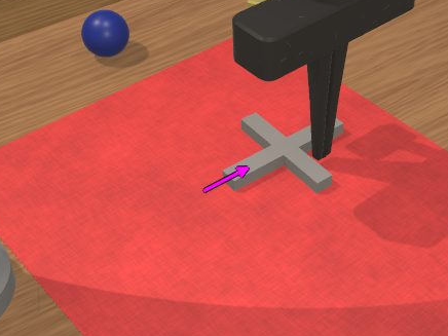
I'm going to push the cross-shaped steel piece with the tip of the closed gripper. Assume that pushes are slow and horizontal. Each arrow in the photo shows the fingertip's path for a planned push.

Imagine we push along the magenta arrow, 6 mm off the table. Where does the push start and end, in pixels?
From (204, 190) to (246, 168)

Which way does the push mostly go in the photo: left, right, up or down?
right

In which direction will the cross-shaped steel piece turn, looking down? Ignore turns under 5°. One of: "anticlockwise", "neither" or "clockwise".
neither
